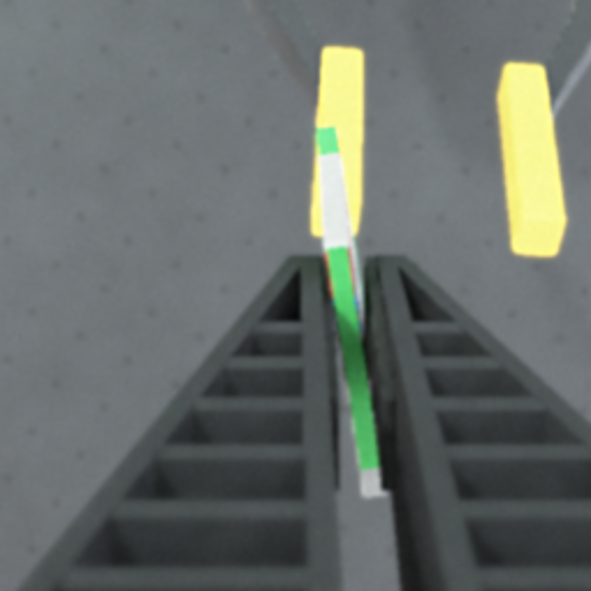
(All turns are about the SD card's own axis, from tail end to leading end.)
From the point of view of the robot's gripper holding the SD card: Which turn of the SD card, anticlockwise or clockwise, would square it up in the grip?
Clockwise
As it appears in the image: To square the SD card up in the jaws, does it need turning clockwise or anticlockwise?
Clockwise
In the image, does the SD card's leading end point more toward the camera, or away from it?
Away
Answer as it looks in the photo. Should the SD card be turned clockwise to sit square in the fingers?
Yes
